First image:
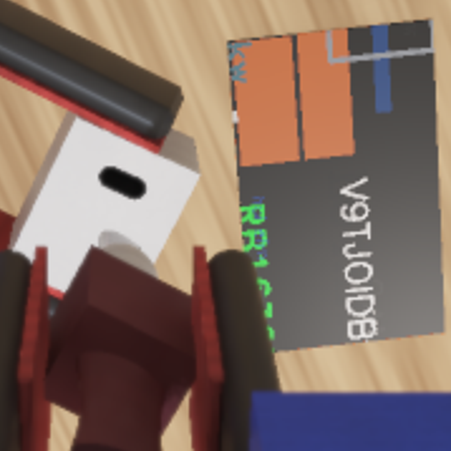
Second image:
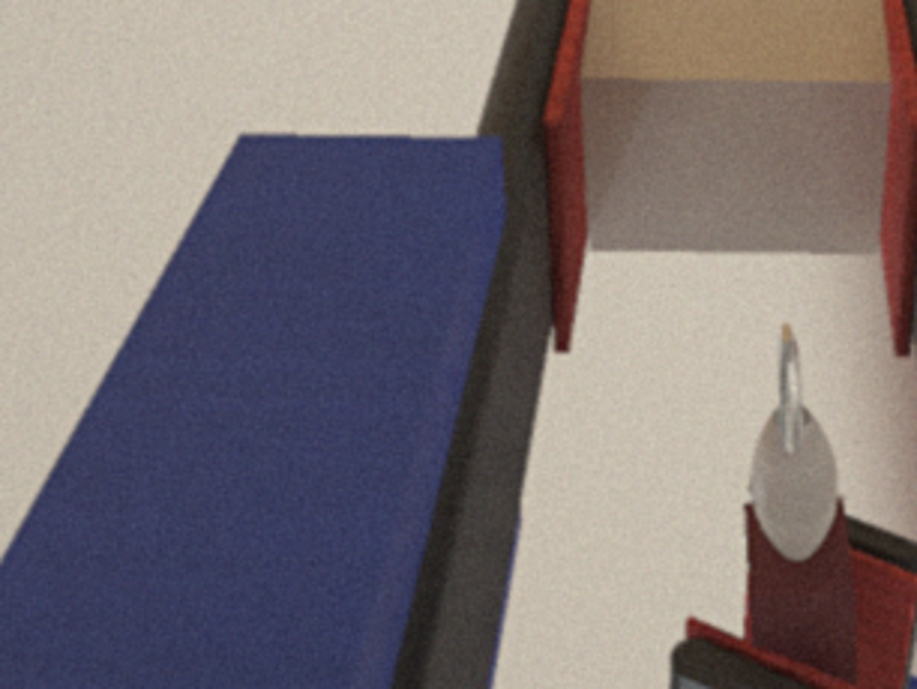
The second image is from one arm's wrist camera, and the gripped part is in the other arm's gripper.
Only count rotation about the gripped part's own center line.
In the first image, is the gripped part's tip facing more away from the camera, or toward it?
Away
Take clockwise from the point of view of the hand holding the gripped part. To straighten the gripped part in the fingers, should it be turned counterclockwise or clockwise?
Counterclockwise
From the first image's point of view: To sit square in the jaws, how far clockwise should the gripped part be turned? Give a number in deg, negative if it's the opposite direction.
-28.3
